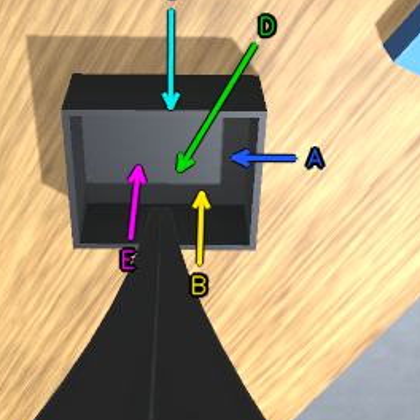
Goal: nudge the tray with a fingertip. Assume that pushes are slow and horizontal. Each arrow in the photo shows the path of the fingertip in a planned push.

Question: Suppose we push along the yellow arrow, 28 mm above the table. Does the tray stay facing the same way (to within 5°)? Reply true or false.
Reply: false

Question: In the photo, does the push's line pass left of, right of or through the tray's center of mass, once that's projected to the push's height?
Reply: Right of it

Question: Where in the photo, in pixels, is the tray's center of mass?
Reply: [165, 157]

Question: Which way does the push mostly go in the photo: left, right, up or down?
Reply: up

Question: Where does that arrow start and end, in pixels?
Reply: From [199, 263] to [201, 193]
